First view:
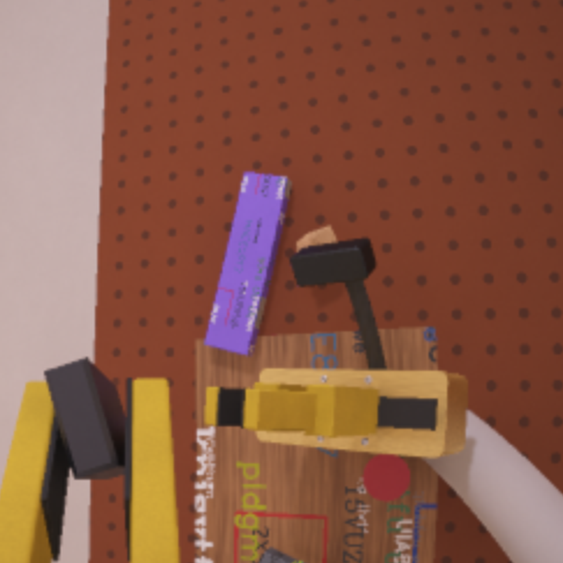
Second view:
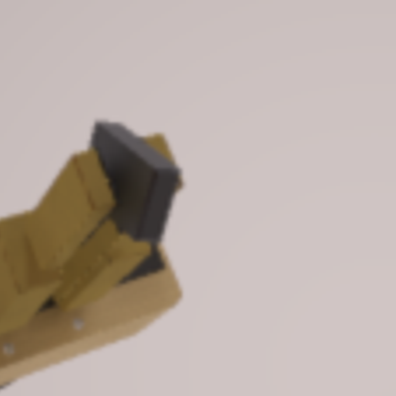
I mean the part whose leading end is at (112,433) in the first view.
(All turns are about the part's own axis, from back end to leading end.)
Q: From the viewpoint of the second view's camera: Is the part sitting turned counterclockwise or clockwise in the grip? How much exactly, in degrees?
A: 16 deg clockwise
